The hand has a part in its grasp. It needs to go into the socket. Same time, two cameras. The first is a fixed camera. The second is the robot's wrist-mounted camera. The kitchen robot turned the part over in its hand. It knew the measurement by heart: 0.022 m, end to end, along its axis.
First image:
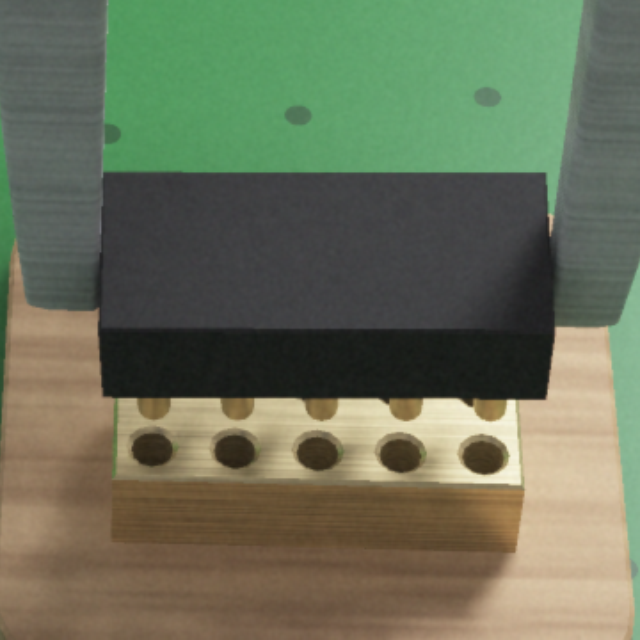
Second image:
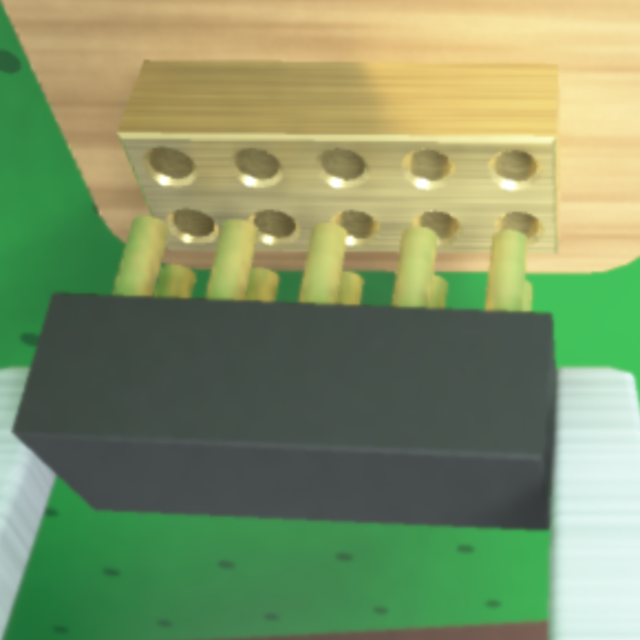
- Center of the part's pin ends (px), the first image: (321,369)
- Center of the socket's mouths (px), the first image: (317,417)
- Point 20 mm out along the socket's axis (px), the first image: (327,286)
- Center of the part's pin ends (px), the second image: (338,257)
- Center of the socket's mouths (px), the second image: (349,199)
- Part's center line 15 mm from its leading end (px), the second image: (313,405)
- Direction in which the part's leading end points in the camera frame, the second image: [0.05, -0.89, 0.46]
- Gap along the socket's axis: 7.4 mm
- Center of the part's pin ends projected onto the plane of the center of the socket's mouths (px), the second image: (349,198)
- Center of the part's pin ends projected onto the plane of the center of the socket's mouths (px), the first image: (317,417)
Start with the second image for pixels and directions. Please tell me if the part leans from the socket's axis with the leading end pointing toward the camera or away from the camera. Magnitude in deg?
10° toward
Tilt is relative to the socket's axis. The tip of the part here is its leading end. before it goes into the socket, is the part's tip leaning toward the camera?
yes
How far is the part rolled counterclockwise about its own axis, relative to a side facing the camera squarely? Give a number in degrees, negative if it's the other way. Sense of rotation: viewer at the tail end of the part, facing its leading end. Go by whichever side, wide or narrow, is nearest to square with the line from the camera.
+16
